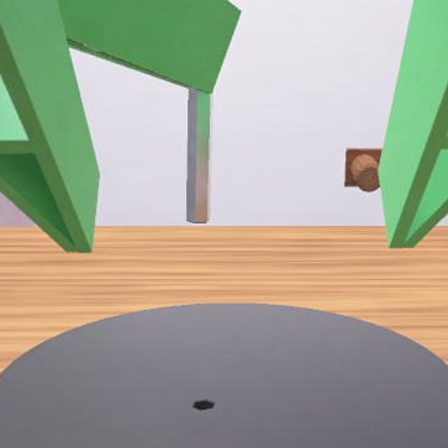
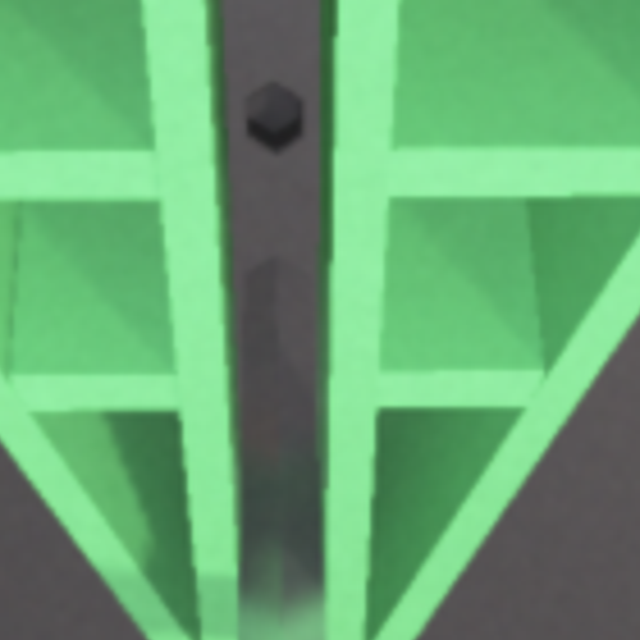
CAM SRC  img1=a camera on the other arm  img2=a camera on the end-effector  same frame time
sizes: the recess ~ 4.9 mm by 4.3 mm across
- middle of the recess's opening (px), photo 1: x=203, y=404
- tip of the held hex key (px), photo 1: x=198, y=221
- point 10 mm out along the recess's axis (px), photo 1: x=202, y=361
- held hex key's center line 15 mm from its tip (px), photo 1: x=199, y=138
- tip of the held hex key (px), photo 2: x=277, y=290
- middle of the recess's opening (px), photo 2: x=274, y=119
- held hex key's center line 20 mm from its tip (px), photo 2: x=279, y=437
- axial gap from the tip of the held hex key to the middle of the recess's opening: 39 mm
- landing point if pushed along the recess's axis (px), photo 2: x=273, y=119
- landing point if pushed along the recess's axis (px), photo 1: x=203, y=404

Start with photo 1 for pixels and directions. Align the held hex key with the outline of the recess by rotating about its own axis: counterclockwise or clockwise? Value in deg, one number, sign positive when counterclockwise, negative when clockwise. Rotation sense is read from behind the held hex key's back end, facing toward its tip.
0.0

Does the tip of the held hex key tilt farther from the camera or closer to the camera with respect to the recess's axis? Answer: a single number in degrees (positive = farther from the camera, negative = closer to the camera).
-0.7

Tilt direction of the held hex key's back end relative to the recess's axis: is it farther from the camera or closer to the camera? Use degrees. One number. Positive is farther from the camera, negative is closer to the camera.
0.7

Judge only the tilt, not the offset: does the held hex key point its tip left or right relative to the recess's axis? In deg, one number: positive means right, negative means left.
-3.0

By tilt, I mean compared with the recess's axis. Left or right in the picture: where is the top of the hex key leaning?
Right

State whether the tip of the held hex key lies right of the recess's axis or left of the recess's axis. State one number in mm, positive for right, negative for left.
0
